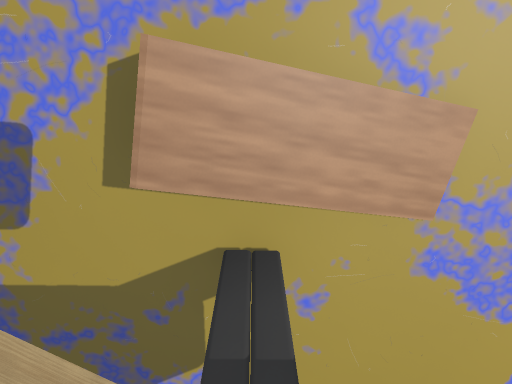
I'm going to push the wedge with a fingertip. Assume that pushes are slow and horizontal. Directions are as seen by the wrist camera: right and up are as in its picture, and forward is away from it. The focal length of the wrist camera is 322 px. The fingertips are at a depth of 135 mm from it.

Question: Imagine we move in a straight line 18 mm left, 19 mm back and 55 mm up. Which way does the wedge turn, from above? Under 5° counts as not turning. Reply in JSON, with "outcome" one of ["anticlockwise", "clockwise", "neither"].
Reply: {"outcome": "clockwise"}

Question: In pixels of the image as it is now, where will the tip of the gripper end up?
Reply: [200, 123]

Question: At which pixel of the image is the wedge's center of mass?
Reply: [271, 134]

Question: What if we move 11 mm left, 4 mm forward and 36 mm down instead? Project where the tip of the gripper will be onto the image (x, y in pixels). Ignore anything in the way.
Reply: [226, 345]
